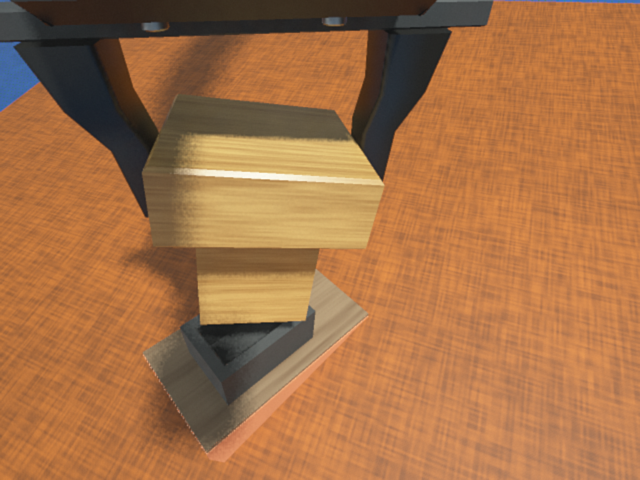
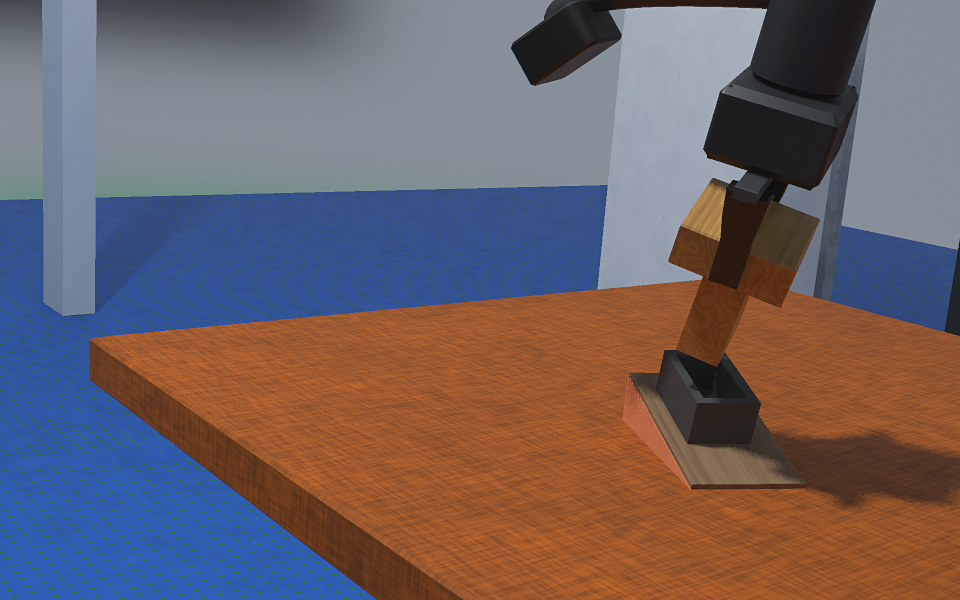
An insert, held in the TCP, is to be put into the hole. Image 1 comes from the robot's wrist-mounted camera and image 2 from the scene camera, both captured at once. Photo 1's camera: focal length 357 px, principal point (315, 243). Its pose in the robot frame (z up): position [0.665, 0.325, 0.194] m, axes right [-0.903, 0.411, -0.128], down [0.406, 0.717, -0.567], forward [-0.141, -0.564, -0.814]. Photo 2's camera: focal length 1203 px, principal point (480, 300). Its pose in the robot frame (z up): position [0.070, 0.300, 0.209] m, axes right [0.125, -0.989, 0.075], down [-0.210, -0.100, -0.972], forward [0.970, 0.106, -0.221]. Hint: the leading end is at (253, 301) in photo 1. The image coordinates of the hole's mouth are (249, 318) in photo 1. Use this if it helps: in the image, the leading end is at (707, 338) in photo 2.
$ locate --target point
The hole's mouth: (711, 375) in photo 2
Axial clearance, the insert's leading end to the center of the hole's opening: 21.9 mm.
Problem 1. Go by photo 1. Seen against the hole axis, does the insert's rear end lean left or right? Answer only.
right
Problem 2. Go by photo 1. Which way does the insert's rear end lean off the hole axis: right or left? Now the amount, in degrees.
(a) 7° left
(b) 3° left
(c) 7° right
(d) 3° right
c
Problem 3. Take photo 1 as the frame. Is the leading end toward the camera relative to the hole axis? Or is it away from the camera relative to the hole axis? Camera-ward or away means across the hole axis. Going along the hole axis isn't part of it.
toward
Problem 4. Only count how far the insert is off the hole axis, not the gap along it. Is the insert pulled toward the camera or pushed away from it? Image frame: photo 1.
pulled
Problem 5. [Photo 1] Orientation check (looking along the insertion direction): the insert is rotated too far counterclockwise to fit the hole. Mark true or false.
False
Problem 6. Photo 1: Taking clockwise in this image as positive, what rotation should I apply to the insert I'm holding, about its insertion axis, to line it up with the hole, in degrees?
-34°
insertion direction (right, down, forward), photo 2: [-0.12, 0.88, 0.45]
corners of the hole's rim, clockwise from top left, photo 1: (196, 327), (269, 281), (299, 310), (225, 364)
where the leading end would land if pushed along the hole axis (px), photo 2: (698, 374)
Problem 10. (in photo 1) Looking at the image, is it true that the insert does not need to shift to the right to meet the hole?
Yes
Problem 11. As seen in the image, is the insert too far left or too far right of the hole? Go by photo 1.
Too far right
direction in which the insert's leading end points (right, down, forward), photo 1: [-0.15, 0.79, 0.59]
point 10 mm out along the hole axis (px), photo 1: (247, 306)
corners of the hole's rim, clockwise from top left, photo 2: (677, 355), (718, 356), (746, 397), (704, 397)
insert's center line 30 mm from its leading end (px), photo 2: (725, 291)
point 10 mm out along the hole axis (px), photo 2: (715, 359)
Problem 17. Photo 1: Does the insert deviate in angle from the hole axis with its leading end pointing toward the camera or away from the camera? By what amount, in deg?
toward, 7°
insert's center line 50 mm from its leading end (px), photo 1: (260, 196)
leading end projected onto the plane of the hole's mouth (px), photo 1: (256, 329)
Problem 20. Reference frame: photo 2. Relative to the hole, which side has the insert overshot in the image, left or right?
Left
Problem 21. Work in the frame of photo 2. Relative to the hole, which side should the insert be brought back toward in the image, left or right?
Right
